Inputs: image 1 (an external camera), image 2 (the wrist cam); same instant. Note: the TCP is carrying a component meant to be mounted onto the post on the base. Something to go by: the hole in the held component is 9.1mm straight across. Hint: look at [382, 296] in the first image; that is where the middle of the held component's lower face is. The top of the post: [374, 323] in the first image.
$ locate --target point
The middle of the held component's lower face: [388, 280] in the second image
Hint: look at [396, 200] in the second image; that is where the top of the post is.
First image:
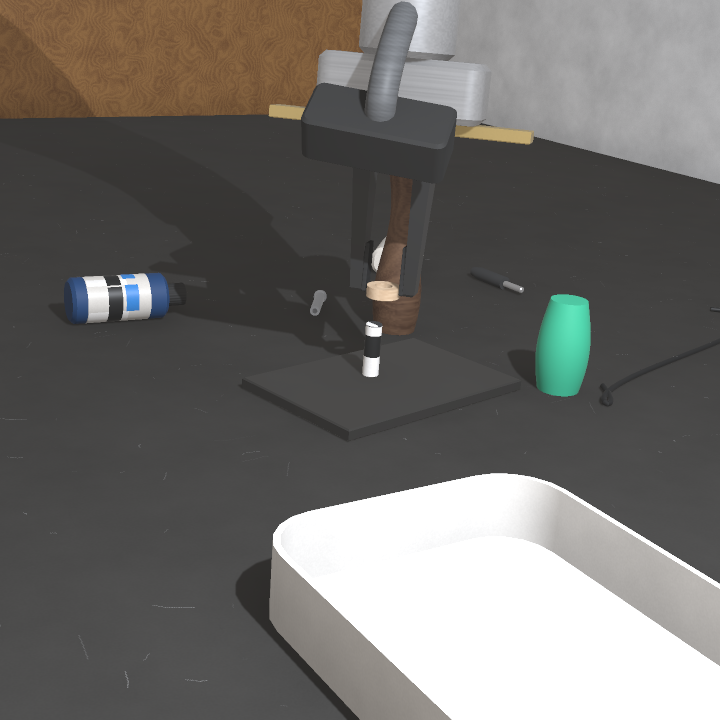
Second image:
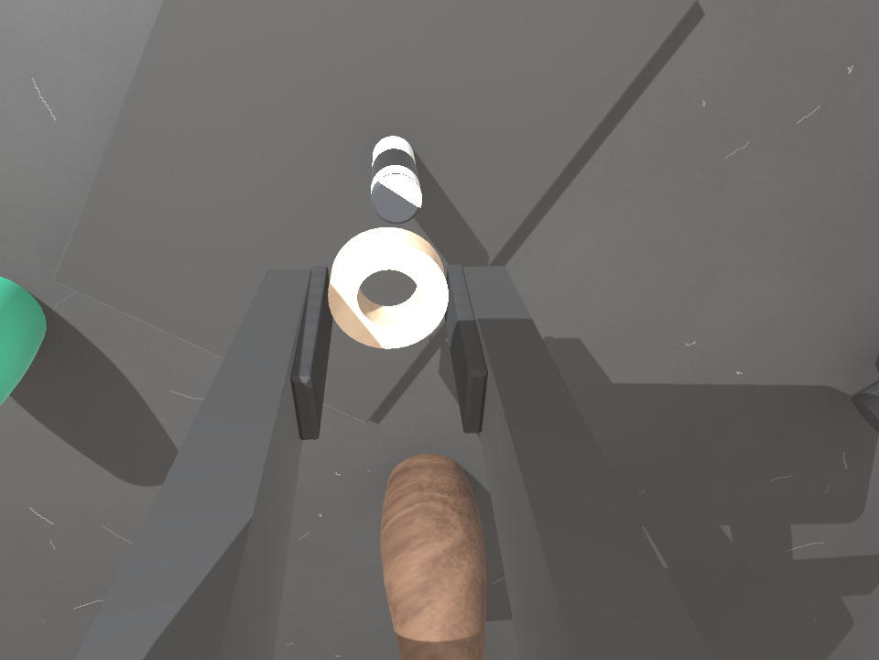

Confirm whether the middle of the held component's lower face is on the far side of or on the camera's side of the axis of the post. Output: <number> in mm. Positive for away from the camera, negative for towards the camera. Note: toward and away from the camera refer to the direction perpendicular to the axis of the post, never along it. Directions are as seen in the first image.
8.0

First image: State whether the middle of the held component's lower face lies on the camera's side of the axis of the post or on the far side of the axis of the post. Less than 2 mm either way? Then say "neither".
Far side

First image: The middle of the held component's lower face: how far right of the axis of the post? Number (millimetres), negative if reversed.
3.3

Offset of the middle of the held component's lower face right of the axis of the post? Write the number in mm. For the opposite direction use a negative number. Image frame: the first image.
3.3

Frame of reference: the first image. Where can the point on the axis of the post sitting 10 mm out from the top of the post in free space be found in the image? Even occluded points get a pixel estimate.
[375, 304]

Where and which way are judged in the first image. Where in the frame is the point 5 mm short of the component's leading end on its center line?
[383, 287]

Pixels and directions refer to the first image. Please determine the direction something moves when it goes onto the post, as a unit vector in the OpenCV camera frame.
[-0.07, 0.94, 0.33]

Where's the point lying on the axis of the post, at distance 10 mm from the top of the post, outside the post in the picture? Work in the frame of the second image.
[398, 222]

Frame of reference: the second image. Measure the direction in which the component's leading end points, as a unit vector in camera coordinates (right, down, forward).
[-0.09, -0.52, 0.85]

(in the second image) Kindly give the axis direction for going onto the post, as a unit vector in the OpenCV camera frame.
[-0.09, -0.52, 0.85]

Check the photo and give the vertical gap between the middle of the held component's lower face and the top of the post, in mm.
12.1 mm

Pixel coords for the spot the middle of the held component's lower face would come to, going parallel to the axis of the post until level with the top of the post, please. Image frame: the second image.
[387, 249]

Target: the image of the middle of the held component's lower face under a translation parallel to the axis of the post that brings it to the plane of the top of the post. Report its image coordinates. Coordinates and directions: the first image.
[381, 319]

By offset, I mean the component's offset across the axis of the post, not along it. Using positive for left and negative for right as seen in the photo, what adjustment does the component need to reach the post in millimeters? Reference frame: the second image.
-1.9 mm
